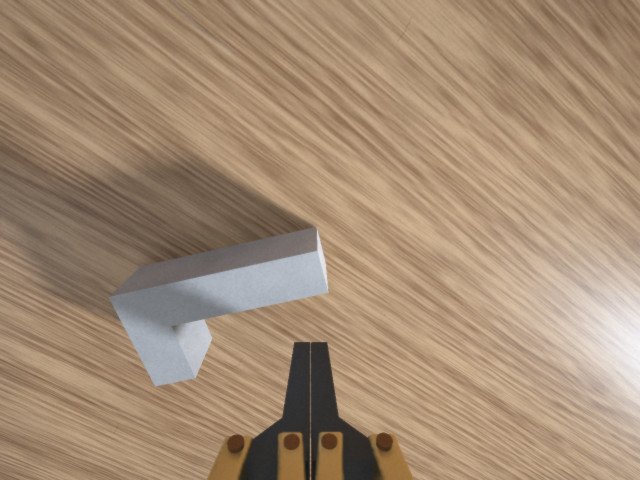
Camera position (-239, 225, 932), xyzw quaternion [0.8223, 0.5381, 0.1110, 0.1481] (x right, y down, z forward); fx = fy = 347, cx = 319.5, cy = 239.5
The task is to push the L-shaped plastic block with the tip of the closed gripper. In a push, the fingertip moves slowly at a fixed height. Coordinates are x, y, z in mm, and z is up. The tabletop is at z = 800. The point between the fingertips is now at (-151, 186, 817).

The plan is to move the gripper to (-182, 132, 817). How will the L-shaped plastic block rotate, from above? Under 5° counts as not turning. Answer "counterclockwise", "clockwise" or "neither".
clockwise
